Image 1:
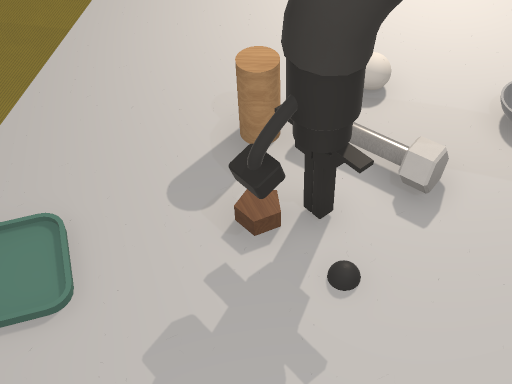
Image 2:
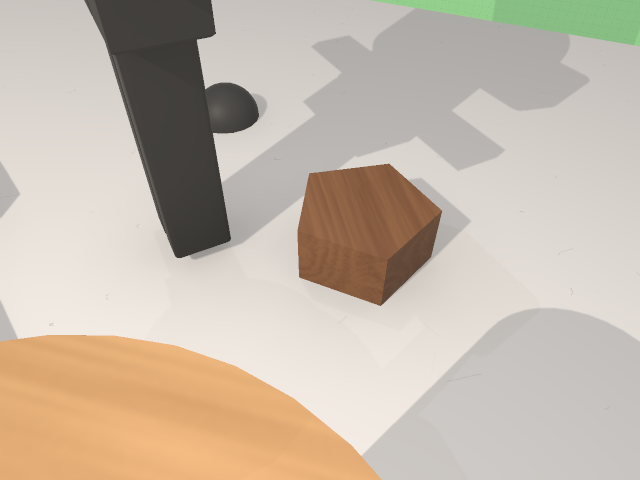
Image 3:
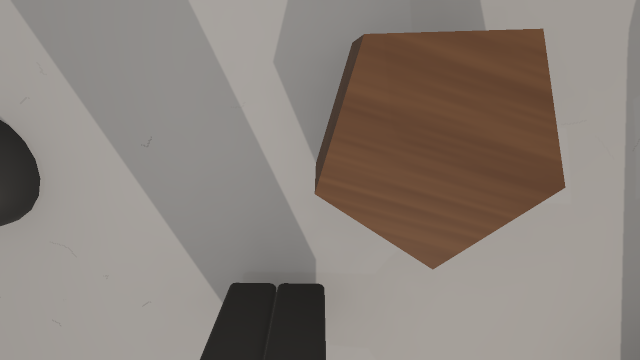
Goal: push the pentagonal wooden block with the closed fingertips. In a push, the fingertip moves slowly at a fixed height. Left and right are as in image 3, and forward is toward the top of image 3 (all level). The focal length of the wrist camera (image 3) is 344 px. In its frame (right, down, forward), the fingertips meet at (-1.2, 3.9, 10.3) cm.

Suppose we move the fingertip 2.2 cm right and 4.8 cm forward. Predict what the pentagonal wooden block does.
It slides, and turns clockwise by about 10° (seen from above).

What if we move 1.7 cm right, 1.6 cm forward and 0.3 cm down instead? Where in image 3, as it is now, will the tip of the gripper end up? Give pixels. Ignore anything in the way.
(334, 258)
